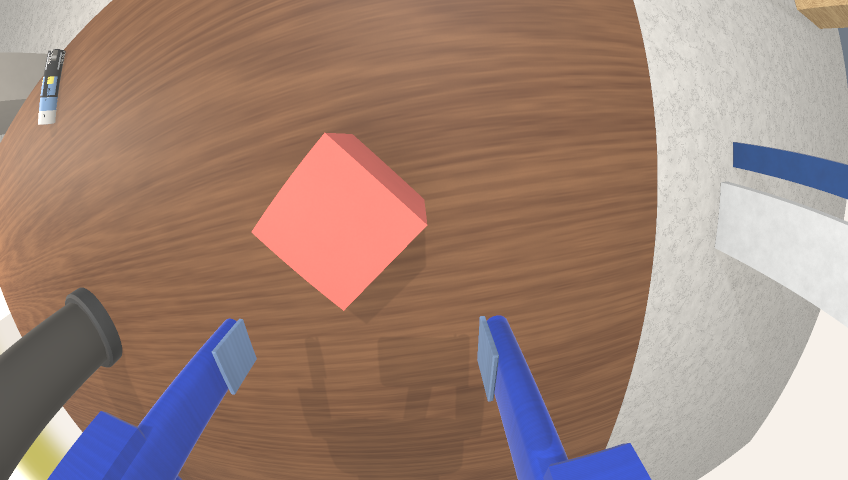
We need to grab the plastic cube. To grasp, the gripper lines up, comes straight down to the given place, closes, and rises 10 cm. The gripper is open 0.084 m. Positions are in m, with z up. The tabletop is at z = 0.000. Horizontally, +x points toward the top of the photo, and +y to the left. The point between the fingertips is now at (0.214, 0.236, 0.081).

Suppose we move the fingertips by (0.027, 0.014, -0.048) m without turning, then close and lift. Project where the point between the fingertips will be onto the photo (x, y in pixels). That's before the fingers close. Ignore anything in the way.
(340, 229)

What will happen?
It's held firmly, and lifts cleanly.
